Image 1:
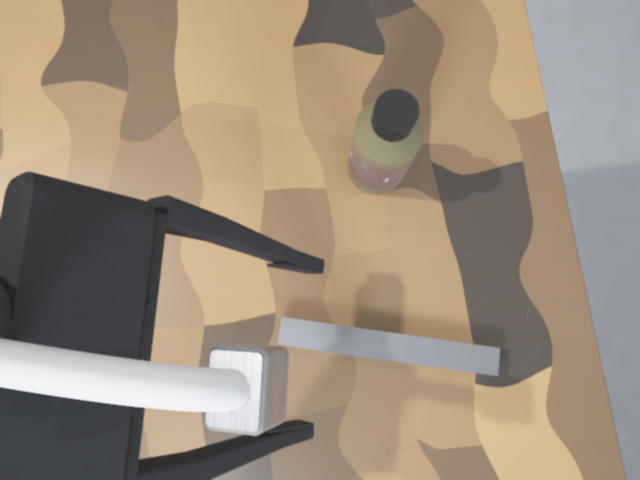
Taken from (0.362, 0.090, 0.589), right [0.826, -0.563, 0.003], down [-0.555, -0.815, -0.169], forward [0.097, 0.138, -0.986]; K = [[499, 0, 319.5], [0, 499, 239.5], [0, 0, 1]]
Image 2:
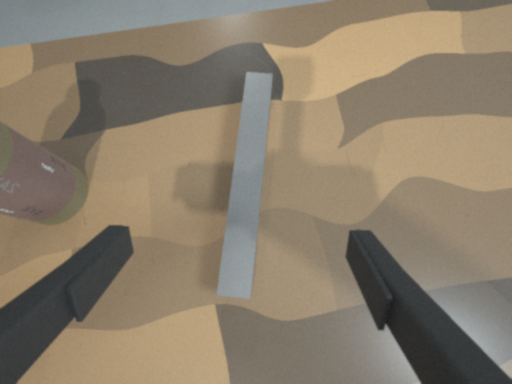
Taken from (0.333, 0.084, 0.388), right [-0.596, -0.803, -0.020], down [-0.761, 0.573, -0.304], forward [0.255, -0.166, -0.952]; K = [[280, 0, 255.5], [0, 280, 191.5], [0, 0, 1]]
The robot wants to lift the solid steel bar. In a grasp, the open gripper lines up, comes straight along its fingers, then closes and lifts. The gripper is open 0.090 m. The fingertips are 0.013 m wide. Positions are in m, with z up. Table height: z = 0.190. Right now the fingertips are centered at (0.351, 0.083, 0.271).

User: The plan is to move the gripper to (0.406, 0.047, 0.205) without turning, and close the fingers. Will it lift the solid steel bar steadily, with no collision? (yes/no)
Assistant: yes

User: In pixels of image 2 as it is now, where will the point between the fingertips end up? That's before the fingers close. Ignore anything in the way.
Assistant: (242, 161)

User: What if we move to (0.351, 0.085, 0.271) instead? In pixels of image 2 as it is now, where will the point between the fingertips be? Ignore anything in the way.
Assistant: (234, 244)

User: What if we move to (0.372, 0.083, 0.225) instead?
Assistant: (224, 223)
